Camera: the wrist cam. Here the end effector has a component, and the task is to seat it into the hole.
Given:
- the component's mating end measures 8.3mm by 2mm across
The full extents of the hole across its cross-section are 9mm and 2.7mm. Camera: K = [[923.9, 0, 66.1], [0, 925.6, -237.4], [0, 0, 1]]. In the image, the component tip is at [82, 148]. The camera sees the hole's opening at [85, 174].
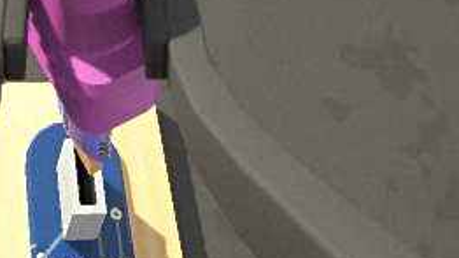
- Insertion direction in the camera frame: [-0.14, 0.74, 0.66]
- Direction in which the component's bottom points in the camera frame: [0.01, 0.74, 0.67]
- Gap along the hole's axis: 6.6 mm
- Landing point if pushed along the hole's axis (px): [76, 168]

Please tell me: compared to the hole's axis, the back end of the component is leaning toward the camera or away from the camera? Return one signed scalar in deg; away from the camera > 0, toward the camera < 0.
-3

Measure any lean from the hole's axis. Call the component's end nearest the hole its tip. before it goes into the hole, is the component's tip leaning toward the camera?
no

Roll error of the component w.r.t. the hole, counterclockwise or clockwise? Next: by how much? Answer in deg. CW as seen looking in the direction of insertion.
Counterclockwise, 21 degrees

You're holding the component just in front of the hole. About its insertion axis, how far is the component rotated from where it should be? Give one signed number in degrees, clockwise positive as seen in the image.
-21°

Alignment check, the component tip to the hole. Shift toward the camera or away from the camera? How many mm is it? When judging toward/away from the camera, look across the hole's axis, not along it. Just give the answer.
Toward, 0.4 mm
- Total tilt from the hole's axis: 8 degrees
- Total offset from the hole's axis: 1.6 mm
